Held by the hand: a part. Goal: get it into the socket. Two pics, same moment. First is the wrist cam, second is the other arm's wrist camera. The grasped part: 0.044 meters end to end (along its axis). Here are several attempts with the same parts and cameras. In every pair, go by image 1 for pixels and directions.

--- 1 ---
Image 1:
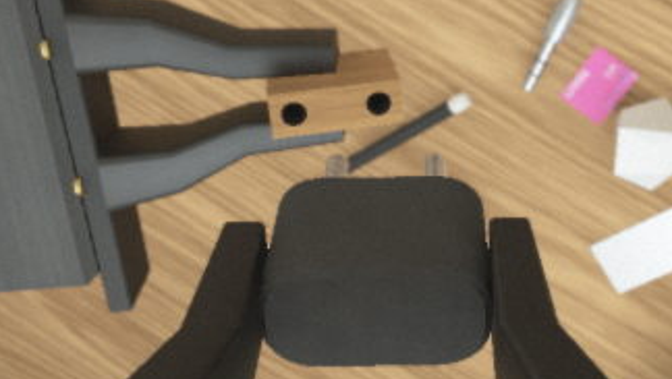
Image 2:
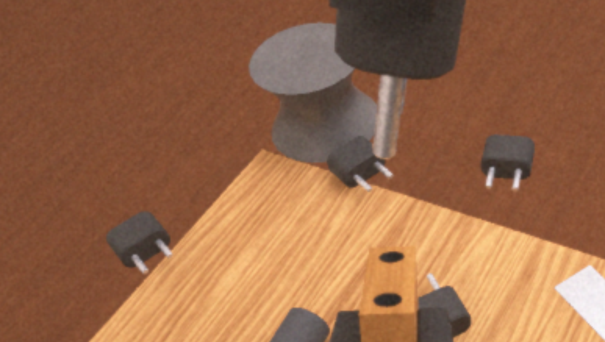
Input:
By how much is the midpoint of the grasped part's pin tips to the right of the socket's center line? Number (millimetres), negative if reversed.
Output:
7.4
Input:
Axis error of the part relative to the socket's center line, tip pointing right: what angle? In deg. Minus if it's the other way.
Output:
11
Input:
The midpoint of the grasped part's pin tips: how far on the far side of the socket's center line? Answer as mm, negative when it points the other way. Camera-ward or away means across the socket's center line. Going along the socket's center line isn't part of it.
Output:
1.9
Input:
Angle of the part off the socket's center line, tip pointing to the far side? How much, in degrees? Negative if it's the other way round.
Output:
-9
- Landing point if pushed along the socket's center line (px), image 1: x=370, y=109
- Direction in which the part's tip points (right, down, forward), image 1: [-0.01, -0.53, 0.85]

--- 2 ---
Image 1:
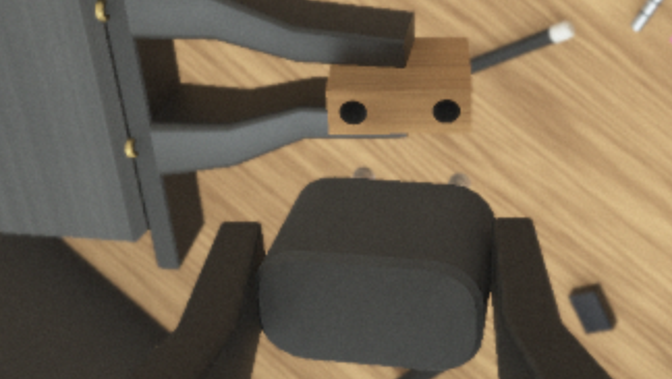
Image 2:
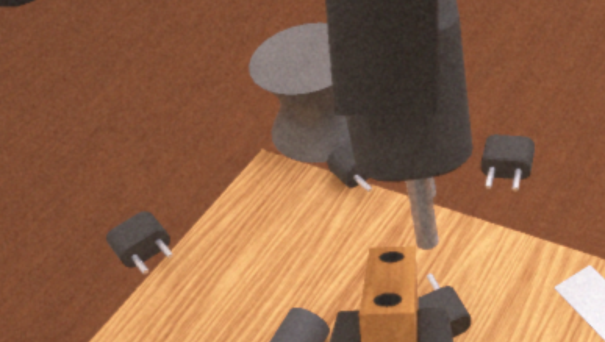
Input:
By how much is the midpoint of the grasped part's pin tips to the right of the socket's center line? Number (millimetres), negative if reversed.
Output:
2.9
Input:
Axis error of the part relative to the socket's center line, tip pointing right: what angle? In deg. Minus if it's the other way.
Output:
9
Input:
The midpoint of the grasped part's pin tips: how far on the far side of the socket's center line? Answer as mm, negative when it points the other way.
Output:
8.1
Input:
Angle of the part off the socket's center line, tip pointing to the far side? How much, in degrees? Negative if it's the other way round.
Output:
5
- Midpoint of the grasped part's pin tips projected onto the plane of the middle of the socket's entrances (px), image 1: x=412, y=145
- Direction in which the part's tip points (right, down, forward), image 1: [0.13, -0.42, 0.90]

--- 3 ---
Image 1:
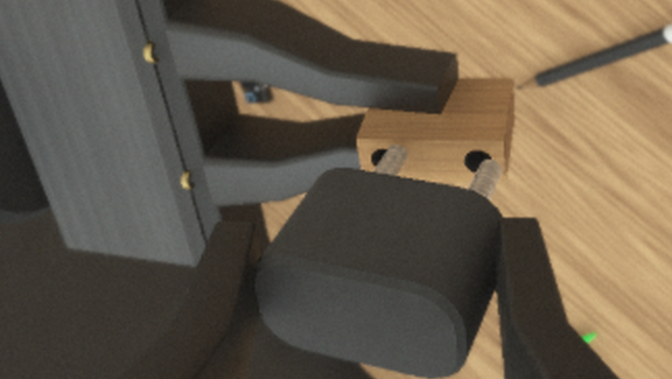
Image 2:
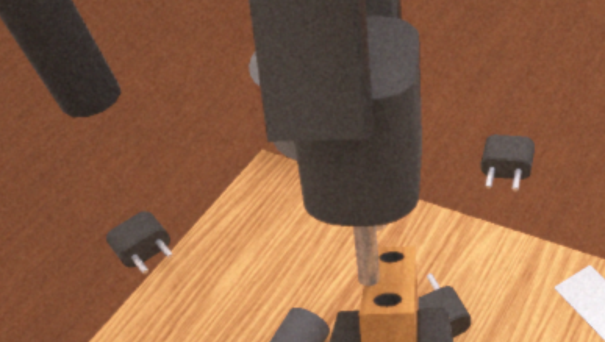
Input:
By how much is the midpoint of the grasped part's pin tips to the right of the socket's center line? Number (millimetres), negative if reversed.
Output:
2.5
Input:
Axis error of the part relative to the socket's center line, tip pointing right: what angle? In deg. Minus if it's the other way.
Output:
10
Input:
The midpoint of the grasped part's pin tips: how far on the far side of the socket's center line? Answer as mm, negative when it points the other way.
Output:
-4.3
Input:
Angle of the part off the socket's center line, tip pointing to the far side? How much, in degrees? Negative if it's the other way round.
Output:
-4
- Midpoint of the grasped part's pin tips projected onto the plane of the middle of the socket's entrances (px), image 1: x=447, y=147
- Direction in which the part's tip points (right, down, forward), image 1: [0.33, -0.54, 0.77]

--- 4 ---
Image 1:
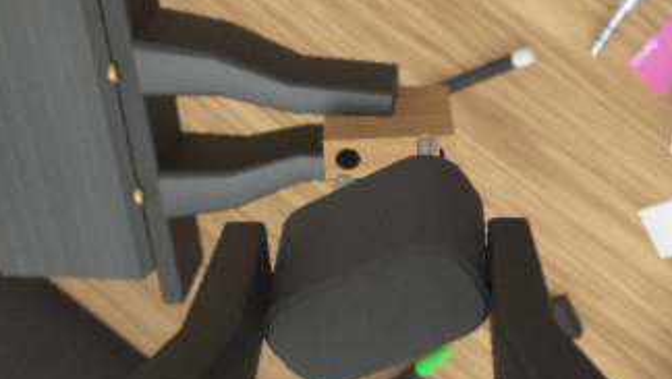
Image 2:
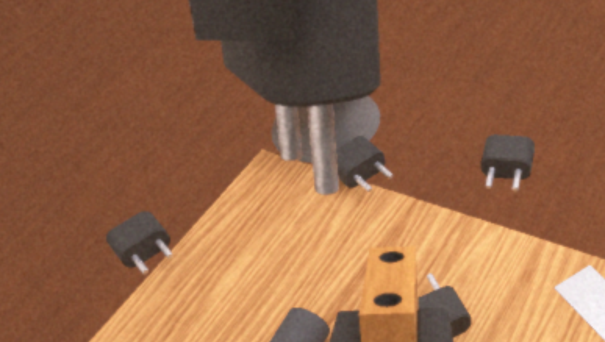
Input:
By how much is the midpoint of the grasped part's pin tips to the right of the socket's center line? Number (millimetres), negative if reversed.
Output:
-0.9
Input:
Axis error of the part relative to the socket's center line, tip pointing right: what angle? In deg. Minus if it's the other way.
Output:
3
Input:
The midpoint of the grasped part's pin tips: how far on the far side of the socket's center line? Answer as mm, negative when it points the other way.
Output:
-14.3
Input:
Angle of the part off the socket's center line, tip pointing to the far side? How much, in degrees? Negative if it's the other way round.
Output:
-2
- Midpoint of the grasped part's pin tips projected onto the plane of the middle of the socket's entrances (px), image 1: x=383, y=102
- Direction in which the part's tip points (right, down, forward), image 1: [-0.01, -0.53, 0.85]

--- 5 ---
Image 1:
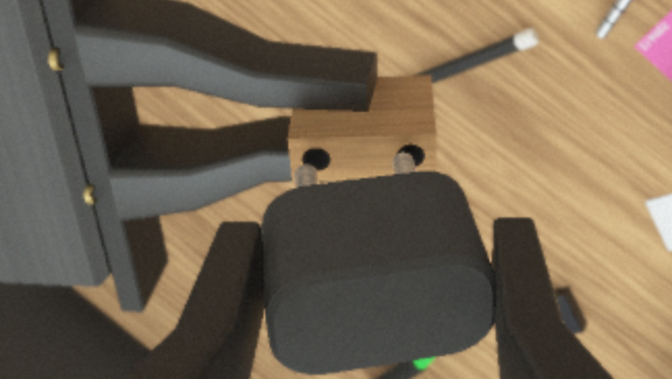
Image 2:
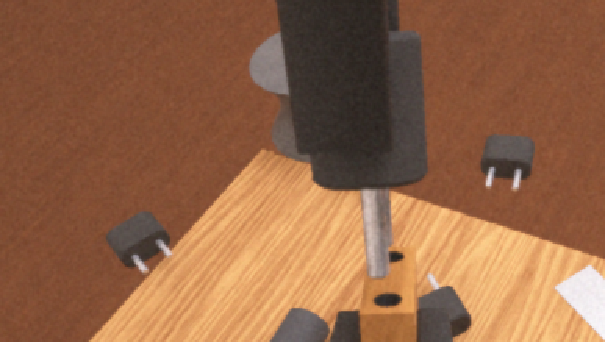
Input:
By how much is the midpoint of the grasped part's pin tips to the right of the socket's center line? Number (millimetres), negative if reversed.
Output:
-1.8
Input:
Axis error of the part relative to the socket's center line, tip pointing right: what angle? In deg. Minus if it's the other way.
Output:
-8
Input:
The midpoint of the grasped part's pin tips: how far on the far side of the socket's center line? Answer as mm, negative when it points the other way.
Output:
-1.2
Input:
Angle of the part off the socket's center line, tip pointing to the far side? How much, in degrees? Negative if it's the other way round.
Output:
2
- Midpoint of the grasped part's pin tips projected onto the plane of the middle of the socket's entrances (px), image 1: x=354, y=152
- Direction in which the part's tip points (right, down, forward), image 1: [-0.19, -0.50, 0.85]

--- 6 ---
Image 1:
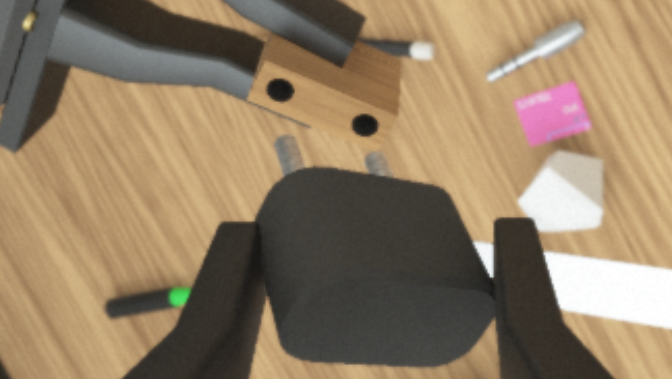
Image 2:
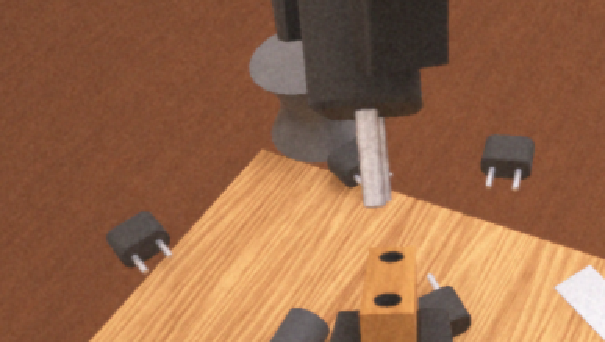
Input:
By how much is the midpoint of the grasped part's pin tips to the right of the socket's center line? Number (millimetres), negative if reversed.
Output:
2.9
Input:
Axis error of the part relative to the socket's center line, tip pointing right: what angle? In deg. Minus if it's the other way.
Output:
-19
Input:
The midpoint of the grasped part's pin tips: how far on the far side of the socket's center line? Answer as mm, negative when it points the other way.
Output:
-0.7
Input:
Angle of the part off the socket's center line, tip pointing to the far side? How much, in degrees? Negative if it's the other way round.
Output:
-2
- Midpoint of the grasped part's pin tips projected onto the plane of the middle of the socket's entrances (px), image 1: x=337, y=107
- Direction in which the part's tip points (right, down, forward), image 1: [-0.32, -0.60, 0.73]
